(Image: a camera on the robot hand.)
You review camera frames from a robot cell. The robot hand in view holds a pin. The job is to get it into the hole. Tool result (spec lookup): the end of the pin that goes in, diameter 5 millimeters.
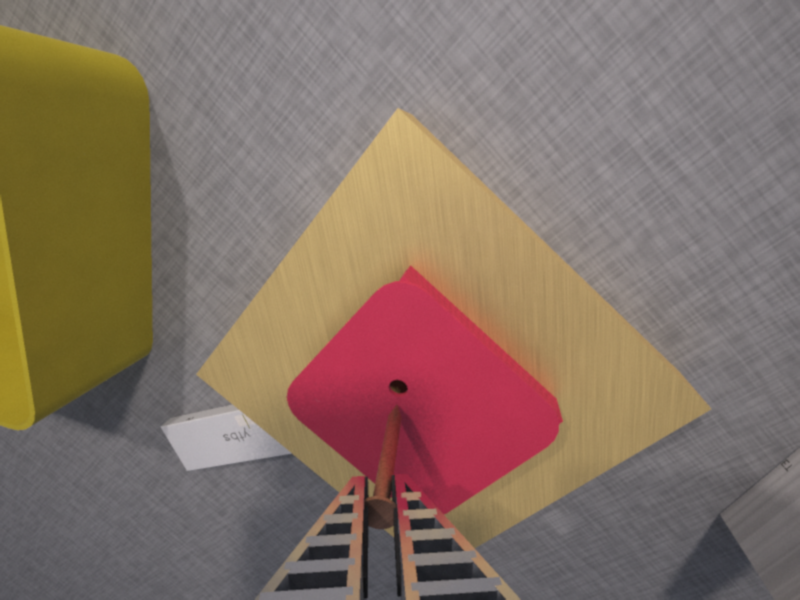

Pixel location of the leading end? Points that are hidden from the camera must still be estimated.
(396, 405)
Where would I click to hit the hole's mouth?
(398, 388)
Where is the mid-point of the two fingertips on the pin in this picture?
(379, 485)
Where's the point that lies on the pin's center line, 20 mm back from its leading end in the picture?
(390, 441)
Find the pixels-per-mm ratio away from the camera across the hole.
2.2
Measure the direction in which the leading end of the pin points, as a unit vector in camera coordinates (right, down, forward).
[0.09, -0.36, 0.93]
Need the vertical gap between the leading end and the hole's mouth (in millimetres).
1.1 mm
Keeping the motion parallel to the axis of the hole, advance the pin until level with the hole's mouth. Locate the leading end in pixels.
(397, 403)
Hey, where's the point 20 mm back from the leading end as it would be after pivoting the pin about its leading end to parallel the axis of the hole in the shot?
(384, 440)
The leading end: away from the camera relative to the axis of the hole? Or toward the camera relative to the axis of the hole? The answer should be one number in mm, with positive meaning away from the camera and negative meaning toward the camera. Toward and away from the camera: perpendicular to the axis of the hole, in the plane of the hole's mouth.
6.7
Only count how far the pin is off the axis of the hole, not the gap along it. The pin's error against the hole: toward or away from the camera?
Away
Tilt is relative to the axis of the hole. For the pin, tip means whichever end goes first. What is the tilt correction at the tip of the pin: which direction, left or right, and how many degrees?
Right, 6°
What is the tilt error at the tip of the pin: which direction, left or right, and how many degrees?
Left, 6°
